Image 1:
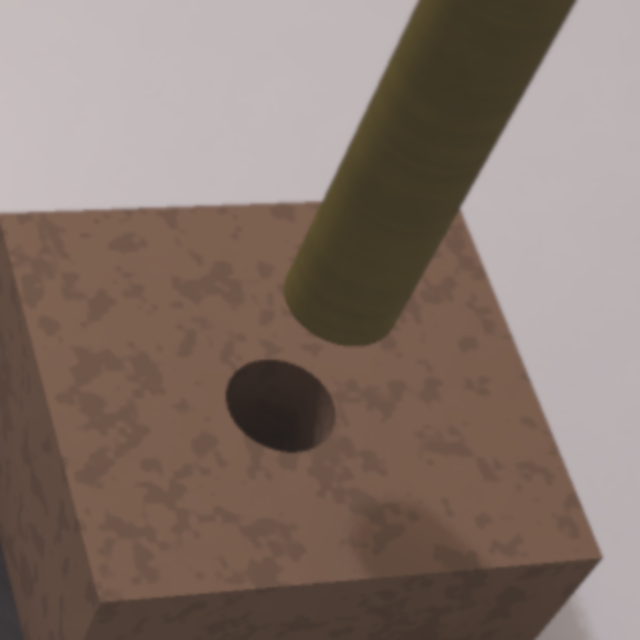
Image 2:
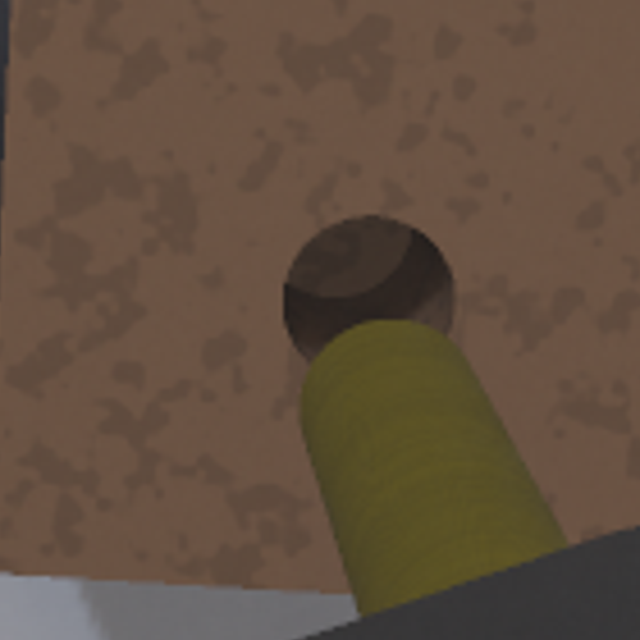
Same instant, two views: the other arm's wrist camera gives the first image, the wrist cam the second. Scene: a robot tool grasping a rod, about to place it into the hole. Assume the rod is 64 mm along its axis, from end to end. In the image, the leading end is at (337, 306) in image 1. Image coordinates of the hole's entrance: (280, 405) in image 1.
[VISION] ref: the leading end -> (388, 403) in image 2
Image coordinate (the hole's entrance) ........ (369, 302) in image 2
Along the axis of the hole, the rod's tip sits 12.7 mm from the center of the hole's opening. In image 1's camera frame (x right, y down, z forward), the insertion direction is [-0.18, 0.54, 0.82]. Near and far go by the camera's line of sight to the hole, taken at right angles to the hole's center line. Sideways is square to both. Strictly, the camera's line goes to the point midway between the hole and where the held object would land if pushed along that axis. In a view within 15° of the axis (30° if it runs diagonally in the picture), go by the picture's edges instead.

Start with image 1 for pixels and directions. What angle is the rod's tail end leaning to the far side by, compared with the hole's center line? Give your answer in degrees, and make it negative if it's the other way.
1

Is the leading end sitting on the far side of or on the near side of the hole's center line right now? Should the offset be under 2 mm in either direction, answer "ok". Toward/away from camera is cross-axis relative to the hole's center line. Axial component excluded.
ok

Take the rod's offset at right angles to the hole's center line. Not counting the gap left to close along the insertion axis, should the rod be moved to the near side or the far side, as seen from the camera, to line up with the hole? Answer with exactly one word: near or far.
far
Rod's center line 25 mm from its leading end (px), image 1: (483, 23)
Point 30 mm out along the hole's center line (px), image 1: (434, 109)
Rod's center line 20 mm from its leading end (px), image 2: (455, 561)
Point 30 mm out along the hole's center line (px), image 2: (458, 512)
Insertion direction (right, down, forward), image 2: [-0.16, -0.40, 0.90]
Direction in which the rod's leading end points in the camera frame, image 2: [-0.17, -0.39, 0.91]
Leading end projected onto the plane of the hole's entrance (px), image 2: (357, 324)
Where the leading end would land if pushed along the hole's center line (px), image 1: (278, 418)
